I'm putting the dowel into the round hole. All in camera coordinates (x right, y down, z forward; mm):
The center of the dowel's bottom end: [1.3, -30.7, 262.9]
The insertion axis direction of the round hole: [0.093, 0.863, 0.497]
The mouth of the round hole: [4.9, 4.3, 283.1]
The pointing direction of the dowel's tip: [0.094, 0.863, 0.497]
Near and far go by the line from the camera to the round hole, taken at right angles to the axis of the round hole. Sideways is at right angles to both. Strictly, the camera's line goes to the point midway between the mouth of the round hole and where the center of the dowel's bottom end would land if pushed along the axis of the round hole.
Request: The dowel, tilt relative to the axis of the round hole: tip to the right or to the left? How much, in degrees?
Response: 0°
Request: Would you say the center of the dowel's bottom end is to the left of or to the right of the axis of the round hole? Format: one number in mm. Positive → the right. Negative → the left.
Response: +0.2
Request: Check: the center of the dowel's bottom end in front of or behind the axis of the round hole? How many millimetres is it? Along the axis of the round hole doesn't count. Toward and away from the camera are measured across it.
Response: 0.0 mm
